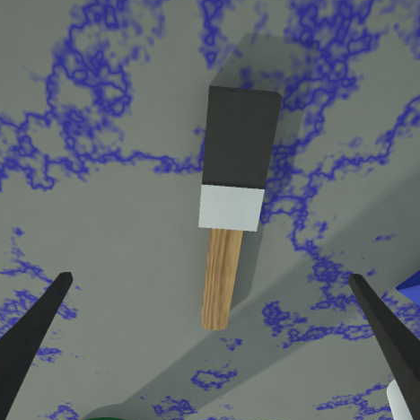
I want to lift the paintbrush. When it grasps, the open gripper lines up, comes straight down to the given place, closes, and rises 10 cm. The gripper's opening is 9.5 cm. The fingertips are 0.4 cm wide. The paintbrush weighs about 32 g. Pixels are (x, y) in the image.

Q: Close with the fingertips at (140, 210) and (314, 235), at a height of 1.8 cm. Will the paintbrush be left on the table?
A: Yes
